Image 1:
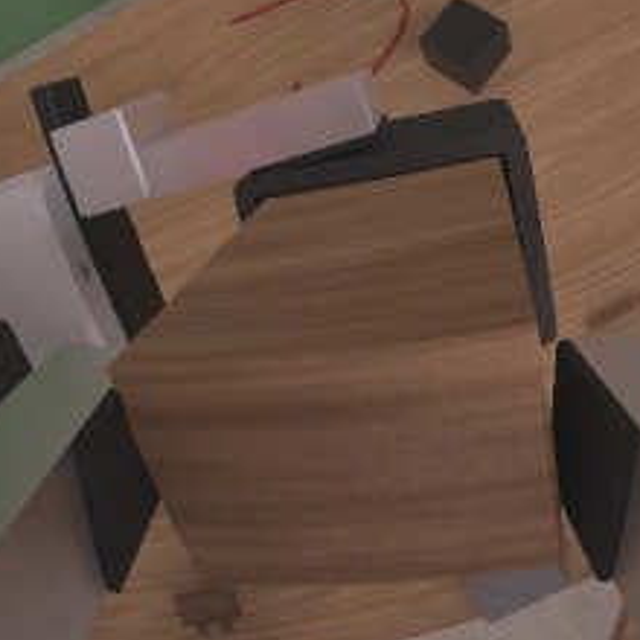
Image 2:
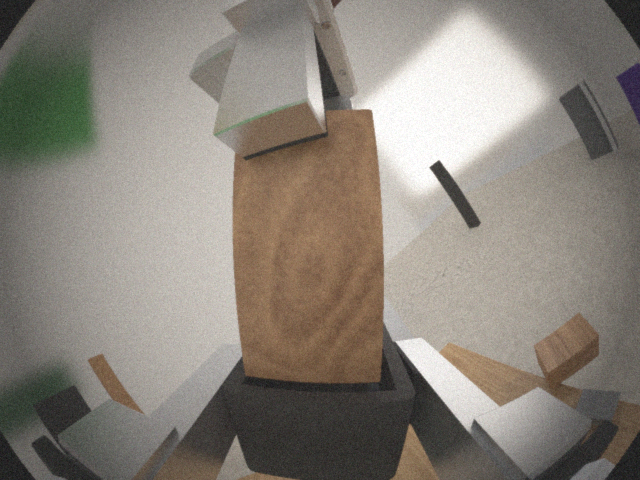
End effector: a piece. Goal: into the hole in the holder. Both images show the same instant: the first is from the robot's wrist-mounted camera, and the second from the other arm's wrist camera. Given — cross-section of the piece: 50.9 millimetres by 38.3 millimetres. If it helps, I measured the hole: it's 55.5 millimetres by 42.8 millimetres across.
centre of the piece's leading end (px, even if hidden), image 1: (398, 260)
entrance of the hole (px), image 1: (397, 268)
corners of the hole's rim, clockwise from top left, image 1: (254, 197), (505, 151), (535, 330), (301, 363)
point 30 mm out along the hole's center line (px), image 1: (381, 333)
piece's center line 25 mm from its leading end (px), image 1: (386, 311)
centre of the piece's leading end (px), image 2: (320, 346)
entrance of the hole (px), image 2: (325, 348)
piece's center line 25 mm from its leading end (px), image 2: (317, 282)
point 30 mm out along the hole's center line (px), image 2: (322, 270)
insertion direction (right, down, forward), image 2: [0.03, 1.00, -0.02]
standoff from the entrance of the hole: 0.5 mm
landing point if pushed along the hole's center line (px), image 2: (320, 347)
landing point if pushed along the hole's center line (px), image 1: (398, 259)
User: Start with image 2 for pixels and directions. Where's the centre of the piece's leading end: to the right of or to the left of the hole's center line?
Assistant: left
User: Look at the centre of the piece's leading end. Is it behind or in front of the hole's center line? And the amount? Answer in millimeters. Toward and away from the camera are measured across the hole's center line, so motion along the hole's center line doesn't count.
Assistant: 1.0 mm behind
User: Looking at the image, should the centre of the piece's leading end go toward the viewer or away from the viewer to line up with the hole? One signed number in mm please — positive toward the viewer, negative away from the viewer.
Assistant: 1.0
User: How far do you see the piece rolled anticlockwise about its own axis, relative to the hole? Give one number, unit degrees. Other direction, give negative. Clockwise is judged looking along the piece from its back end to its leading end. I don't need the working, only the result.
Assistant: 0
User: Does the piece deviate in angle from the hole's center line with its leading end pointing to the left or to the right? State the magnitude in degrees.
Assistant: 0°
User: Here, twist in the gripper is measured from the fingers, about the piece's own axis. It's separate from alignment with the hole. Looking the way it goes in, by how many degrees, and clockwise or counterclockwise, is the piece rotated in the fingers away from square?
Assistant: It's rotated 12° counterclockwise away from square.
